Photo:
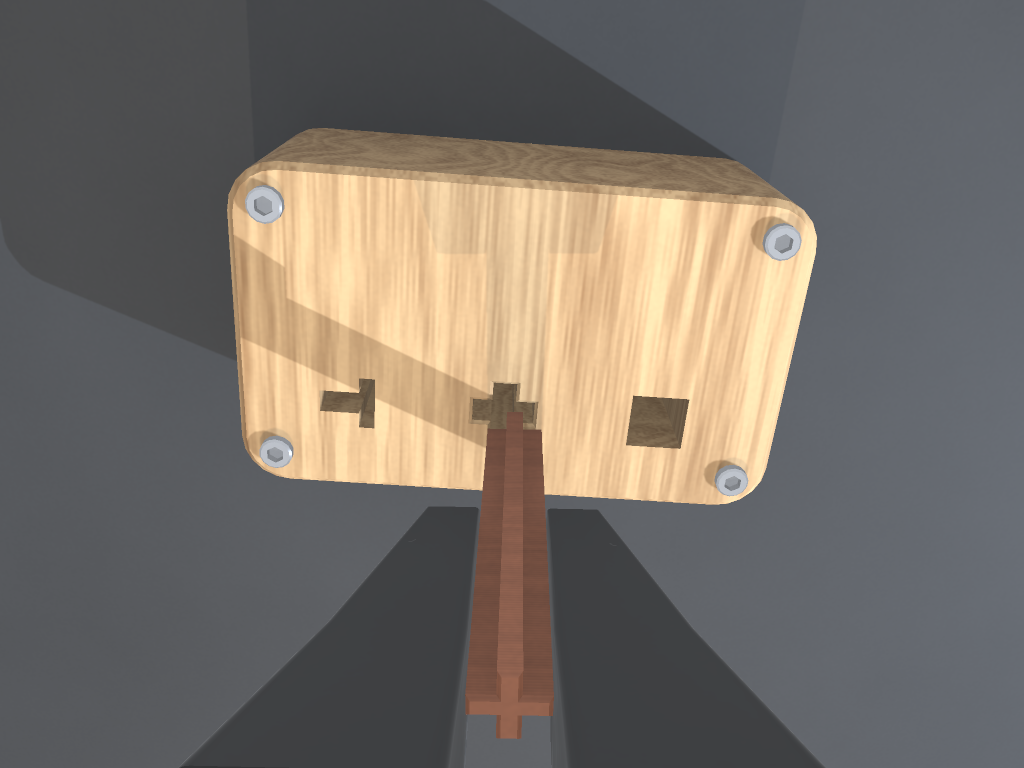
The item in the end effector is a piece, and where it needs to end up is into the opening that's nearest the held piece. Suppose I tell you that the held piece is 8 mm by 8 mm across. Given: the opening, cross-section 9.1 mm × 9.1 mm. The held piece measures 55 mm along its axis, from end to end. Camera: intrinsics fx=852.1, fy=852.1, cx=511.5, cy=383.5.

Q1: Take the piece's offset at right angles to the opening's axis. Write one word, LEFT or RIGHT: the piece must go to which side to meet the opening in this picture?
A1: LEFT
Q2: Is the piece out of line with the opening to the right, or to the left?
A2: right
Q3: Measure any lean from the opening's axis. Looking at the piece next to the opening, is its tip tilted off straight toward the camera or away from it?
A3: Its tip is tilted off away from the camera.
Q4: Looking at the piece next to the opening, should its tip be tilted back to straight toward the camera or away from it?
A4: Its tip should be tilted back toward the camera.
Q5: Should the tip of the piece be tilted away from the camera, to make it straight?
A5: No
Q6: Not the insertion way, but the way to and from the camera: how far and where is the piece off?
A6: 3.6 mm too far from the camera
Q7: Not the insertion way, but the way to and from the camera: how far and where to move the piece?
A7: 3.6 mm closer to the camera
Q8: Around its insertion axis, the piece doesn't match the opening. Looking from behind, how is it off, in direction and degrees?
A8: Counter-clockwise by 3°
